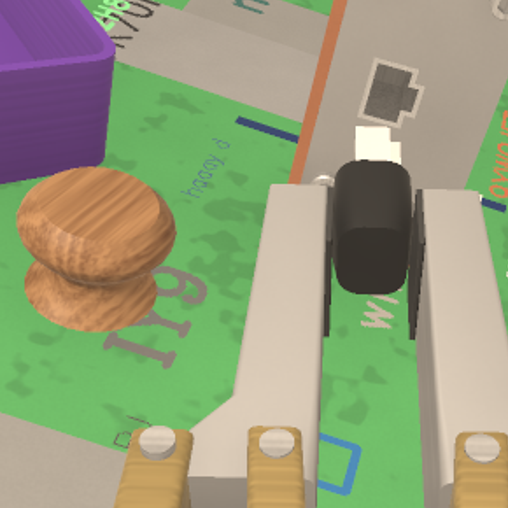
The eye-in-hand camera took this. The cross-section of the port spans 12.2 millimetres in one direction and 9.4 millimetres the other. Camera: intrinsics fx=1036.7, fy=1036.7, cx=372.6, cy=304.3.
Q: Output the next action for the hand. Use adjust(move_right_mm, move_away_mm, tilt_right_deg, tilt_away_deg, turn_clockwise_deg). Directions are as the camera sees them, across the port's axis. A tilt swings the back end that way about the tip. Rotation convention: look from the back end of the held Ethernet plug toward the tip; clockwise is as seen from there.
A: adjust(1.4, -5.5, -6, -1, 12)

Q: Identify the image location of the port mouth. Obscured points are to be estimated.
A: x=387, y=93

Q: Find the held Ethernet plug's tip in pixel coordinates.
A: x=371, y=151

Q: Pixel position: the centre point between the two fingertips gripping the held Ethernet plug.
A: x=371, y=238

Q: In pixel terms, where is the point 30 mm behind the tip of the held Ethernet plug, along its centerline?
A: x=372, y=249

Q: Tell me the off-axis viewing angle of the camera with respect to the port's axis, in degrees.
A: 30°

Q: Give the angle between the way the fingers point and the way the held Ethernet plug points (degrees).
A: 0°

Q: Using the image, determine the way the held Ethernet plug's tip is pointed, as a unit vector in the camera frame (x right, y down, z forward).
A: [-0.01, -0.68, 0.73]

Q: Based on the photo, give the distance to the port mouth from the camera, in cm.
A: 21.5 cm

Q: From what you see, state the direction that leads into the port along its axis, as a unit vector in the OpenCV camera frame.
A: [0.09, -0.66, 0.75]

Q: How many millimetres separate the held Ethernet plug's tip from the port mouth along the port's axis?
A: 13.3 mm

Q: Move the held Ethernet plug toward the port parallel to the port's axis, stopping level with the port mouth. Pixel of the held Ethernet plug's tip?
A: x=377, y=115
